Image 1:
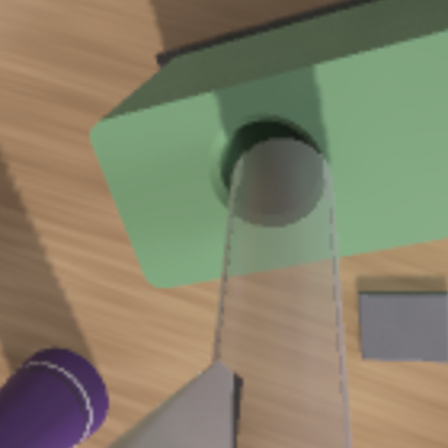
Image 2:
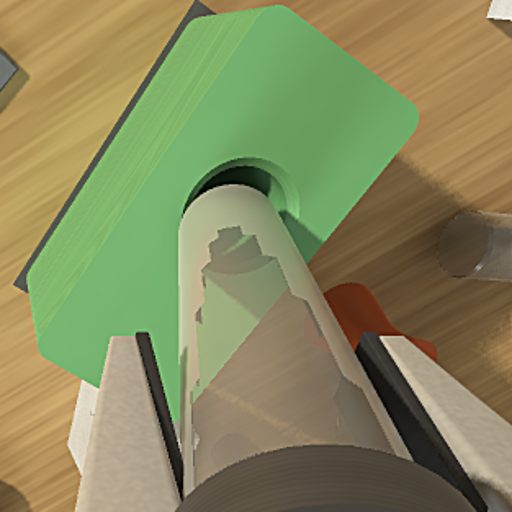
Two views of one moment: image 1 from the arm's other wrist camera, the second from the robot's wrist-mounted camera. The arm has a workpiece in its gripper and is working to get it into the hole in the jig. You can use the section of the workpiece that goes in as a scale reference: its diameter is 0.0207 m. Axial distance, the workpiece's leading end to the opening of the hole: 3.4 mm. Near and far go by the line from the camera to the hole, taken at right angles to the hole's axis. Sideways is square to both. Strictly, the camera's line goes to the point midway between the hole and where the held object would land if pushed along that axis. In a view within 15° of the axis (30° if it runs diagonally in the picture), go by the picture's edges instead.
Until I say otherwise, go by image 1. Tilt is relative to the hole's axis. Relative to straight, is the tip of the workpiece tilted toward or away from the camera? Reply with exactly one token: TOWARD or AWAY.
TOWARD
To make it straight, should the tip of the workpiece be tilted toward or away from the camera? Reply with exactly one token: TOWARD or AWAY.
AWAY
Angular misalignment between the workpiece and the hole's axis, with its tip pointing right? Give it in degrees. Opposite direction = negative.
-13.1
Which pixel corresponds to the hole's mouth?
[266, 172]
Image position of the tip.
[282, 181]
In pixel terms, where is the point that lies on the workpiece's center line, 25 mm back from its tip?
[280, 250]
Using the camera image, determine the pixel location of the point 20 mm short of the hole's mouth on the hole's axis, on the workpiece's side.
[243, 210]
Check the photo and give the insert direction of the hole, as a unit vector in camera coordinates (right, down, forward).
[0.24, -0.46, 0.85]
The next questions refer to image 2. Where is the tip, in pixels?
[228, 232]
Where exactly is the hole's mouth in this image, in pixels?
[240, 218]
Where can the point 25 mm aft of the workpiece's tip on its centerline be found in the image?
[236, 266]
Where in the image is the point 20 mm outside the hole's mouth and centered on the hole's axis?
[273, 240]
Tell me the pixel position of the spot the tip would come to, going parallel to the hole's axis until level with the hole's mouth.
[223, 229]
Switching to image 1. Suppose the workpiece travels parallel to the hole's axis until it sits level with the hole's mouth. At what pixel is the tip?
[285, 175]
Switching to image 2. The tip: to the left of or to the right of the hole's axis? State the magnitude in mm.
3.3 mm left
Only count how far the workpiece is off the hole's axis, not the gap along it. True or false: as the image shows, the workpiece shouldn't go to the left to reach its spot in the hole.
True
